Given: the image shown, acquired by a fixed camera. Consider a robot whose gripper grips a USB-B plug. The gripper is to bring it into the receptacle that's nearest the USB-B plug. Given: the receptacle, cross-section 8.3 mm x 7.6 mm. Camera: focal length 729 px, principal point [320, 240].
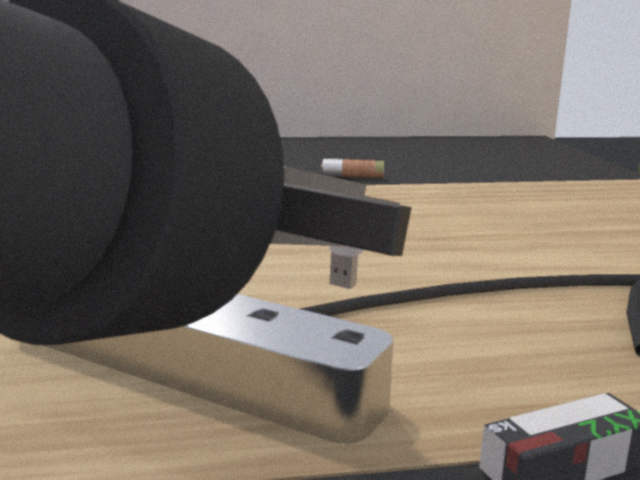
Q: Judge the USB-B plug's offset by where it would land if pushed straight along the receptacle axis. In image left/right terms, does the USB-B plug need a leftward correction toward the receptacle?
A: No
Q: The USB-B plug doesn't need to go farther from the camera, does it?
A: No, it doesn't.
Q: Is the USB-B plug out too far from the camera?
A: Yes
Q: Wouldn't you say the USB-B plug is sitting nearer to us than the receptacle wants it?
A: No
